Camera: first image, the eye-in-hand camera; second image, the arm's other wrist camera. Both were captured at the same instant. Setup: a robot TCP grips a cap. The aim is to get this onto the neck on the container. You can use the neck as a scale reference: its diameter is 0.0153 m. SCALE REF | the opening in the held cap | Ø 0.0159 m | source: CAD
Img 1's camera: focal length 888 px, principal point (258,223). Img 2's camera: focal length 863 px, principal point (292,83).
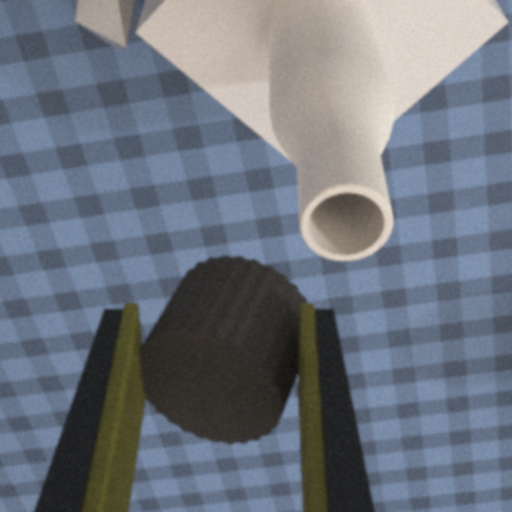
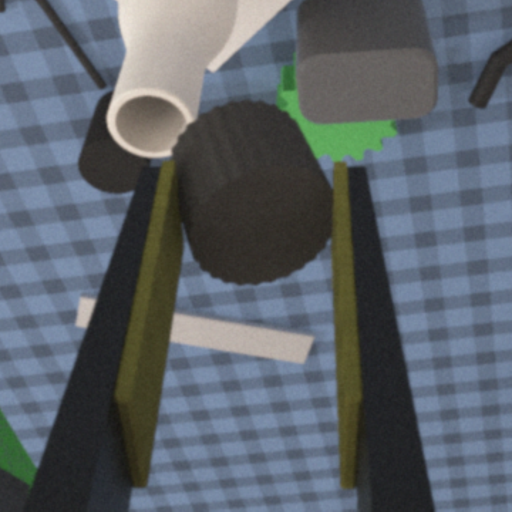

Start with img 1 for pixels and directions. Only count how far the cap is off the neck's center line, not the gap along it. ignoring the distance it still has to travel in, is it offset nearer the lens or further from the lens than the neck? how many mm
further from the lens, 4.4 mm
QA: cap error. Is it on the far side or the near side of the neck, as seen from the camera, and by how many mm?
Far side, 4.4 mm
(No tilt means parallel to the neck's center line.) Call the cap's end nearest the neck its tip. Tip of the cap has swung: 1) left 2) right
2
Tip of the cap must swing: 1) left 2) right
1
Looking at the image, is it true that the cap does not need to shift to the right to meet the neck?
No
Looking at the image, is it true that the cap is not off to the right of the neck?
Yes
